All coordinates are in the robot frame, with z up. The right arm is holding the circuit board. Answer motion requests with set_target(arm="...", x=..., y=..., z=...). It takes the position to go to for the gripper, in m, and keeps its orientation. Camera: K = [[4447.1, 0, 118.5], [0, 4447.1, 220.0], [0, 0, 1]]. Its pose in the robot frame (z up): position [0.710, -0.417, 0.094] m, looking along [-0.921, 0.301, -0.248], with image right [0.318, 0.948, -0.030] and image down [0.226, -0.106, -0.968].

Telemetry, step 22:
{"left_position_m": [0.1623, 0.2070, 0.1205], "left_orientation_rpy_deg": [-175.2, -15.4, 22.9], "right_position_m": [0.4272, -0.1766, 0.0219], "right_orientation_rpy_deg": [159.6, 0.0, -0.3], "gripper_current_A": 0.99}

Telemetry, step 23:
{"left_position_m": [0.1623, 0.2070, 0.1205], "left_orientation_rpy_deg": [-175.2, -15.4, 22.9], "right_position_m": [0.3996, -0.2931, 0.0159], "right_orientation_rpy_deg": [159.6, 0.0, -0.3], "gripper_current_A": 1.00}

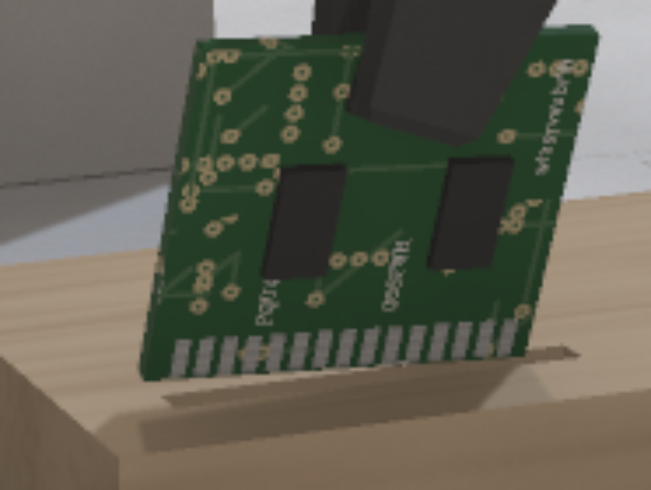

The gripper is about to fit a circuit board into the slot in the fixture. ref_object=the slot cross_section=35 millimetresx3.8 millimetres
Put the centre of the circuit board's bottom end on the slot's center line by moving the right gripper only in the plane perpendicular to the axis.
set_target(arm="right", x=0.3997, y=-0.2897, z=0.0159)

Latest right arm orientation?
[159.6, 0.0, -0.3]

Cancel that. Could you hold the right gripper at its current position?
set_target(arm="right", x=0.3996, y=-0.2931, z=0.0159)
